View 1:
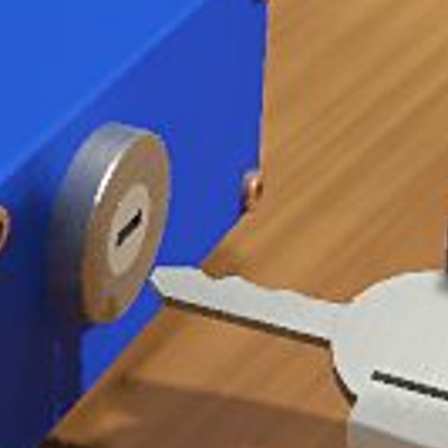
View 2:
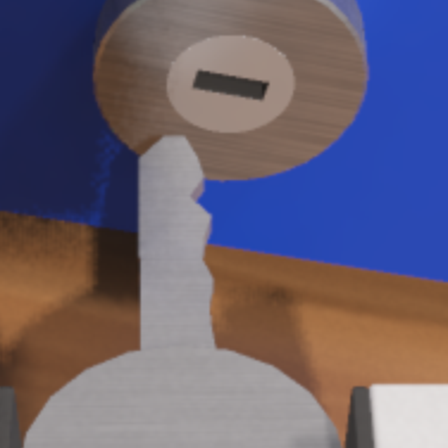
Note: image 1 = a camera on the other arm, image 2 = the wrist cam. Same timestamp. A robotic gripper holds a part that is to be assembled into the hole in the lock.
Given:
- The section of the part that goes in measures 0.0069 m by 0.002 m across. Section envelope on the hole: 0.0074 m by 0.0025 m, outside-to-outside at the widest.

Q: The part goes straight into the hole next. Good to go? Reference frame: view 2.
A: Not yet. Roll the part 13.1° clockwise, as seen from its tail end. Move the part 5.7 mm to the right and 2.0 mm toward the viewer. Then guide it straight in.
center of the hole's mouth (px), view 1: (128, 228)
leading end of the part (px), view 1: (153, 278)
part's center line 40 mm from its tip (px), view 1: (428, 350)
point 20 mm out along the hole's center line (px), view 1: (260, 264)
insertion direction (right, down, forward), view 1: [-0.93, -0.20, 0.31]
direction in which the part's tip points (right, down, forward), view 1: [-0.94, -0.19, 0.29]
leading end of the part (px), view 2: (174, 143)
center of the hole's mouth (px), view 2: (230, 85)
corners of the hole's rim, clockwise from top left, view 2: (197, 69), (269, 82), (262, 100), (191, 88)
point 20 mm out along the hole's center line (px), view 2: (234, 228)
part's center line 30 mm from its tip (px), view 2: (180, 379)
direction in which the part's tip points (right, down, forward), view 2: [-0.02, -0.78, 0.62]
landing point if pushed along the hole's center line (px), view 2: (174, 100)
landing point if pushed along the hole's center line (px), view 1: (111, 266)
